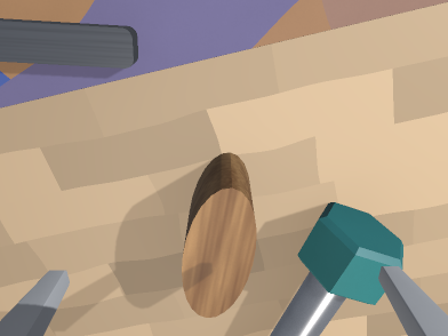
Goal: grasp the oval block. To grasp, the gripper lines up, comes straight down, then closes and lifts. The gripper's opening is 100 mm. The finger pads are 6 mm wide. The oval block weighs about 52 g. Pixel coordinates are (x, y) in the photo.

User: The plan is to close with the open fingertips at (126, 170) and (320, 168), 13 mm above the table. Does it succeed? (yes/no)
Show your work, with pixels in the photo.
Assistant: Way in: clear.
The fingers overlap it by 25 mm from their tips.
They meet a corner or a slope.
That's too steep for friction to hold.
Answer: no
